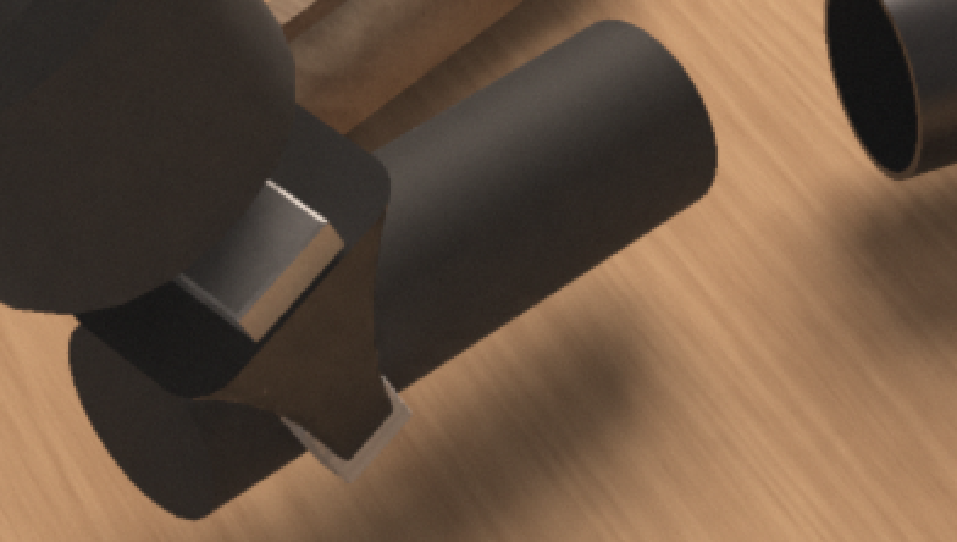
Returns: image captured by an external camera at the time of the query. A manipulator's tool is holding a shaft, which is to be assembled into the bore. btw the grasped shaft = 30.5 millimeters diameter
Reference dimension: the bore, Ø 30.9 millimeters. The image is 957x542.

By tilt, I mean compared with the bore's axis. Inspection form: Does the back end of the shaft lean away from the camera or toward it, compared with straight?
The back end leans 17° toward the camera.
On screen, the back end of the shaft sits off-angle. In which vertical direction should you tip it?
Up
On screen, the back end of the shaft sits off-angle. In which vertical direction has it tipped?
Down
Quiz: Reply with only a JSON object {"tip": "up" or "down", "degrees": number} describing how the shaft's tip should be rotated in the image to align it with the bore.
{"tip": "down", "degrees": 12}
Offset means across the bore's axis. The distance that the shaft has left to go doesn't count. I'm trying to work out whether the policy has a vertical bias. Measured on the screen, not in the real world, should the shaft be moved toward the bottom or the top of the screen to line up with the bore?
Bottom
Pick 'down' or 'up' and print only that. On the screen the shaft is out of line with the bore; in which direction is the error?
up
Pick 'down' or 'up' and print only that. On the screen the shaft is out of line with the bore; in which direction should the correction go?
down
